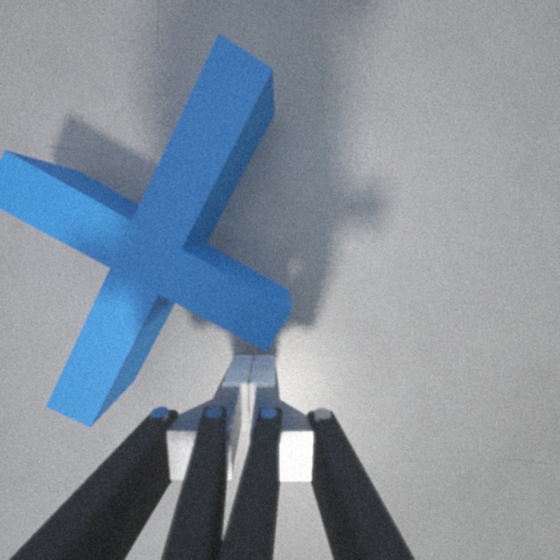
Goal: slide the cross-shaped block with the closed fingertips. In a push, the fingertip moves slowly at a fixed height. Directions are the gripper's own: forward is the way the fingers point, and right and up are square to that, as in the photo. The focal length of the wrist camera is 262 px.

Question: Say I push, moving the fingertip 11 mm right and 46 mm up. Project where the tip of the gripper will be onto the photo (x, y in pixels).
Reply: (281, 267)

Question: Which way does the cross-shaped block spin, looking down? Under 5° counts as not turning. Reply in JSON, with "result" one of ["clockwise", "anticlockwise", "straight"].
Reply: {"result": "anticlockwise"}
